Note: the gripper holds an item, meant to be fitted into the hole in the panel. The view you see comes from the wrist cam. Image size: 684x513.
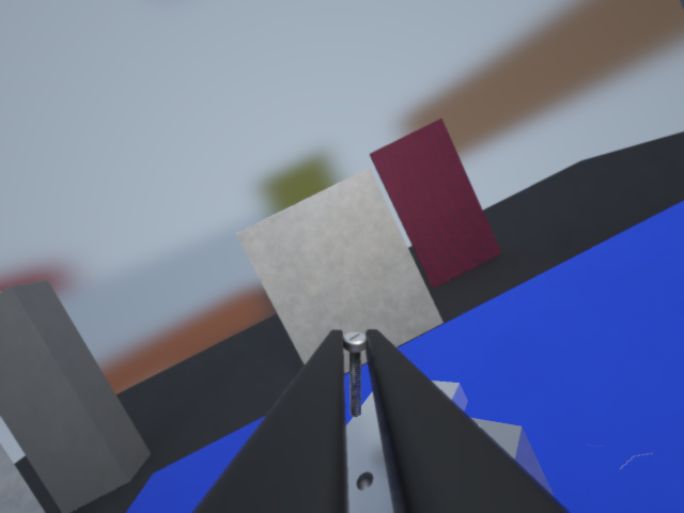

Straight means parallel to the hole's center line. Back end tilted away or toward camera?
toward
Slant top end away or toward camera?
away
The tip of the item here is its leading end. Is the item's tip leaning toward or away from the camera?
It's leaning away from the camera.
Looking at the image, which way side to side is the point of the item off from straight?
Left
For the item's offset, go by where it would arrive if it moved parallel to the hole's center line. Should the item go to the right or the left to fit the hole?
It should go to the left.
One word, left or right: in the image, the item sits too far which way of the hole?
right
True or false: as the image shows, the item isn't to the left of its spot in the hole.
True
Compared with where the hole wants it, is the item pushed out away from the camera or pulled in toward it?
Pushed out
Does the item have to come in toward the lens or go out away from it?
in
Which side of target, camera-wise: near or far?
Far.
